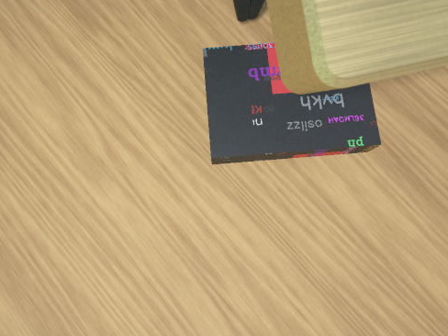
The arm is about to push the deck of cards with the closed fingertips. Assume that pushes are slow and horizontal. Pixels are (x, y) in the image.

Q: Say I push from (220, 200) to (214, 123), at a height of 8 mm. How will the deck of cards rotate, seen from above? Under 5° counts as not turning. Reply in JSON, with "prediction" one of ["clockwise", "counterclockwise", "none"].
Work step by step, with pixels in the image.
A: In the image, it goes mostly up.
The center of mass is at (285, 100).
The push's line passes left of the center of mass.
Pushing up, left of the center of mass, turns it clockwise.
Answer: {"prediction": "clockwise"}
